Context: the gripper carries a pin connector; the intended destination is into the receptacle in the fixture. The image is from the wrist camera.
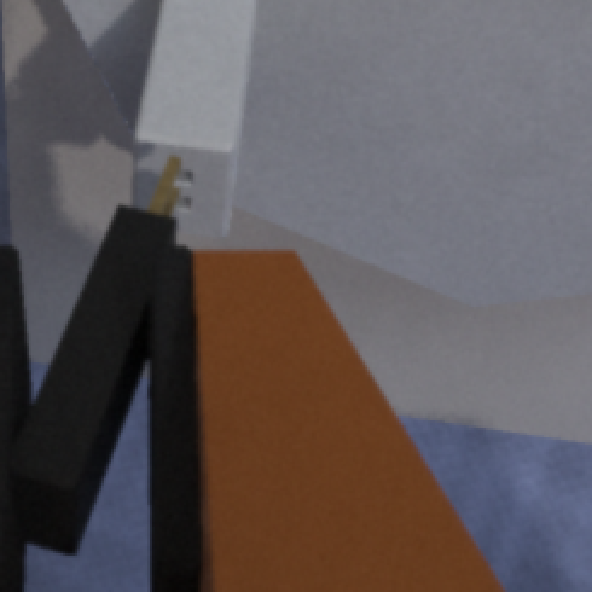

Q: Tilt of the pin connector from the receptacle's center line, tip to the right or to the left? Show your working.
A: Tip at (174, 175)
20 mm back along its center line: (69, 442)
If it were straight, that would be at (123, 466)
The difference has a component of 57.8 px to the left
At about 19.54 px/mm, that's 57.8 / 19.54 = 3.0 mm
Its back end leans asin(3.0 / 20) = 9° that way, so its tip points to the right
=> right
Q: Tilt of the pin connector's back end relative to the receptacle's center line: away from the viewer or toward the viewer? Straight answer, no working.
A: toward
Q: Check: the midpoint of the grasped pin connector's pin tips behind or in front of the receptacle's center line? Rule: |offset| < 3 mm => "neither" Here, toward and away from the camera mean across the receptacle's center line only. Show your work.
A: Tip at (174, 175), receptacle at (181, 190)
Gap along the axis ≈ 4.2 mm
Pushed straight in, it lands at (183, 126)
Its miss has a component of 63.1 px toward the viewer
Scale that way ≈ 10.61 px/mm
Offset = 63.1 / 10.61 = 5.9 mm
=> in front
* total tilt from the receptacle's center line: 9°
